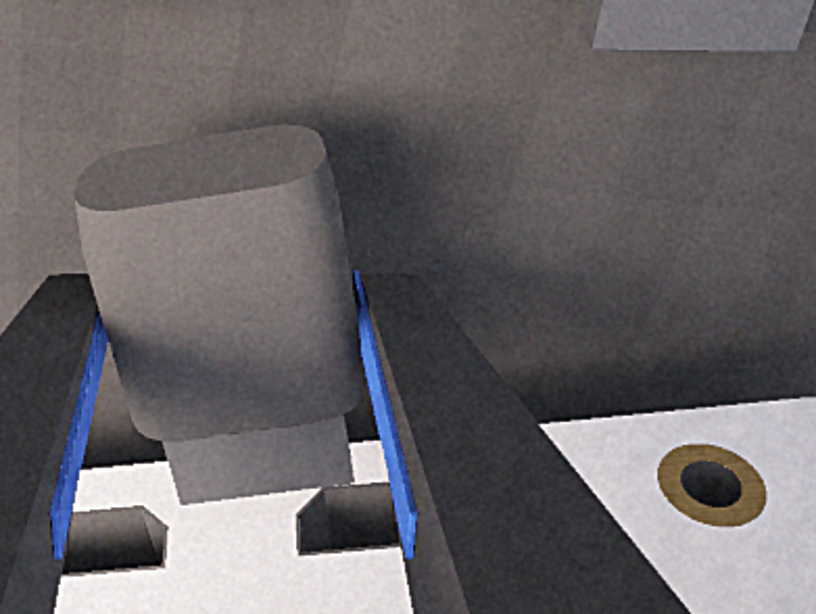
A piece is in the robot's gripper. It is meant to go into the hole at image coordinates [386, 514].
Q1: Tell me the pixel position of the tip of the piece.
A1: x=266, y=471

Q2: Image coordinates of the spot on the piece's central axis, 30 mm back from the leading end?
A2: x=217, y=252

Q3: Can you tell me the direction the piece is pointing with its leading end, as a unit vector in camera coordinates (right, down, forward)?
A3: [0.18, 0.88, 0.44]

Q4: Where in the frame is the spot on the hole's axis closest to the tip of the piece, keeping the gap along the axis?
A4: x=381, y=472

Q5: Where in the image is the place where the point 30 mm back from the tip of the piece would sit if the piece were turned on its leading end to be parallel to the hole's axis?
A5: x=223, y=271

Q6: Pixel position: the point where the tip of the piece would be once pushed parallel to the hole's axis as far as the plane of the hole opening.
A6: x=275, y=512

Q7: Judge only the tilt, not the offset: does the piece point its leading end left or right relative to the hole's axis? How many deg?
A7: right, 1 degree

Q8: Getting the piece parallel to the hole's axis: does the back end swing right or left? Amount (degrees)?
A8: right, 1 degree

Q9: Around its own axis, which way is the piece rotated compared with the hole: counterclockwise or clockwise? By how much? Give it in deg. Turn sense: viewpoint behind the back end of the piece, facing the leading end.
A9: counterclockwise, 1 degree

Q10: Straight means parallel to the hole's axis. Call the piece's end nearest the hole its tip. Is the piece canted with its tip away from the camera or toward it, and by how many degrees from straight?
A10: Tip toward the camera, 6°

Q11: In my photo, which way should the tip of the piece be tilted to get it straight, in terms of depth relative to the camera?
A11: Away from the camera

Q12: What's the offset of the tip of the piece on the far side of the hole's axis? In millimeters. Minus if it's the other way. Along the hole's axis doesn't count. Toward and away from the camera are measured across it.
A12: 2.4

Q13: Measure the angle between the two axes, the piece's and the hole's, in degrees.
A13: 6 degrees

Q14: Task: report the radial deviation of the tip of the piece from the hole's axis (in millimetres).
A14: 12.9 mm
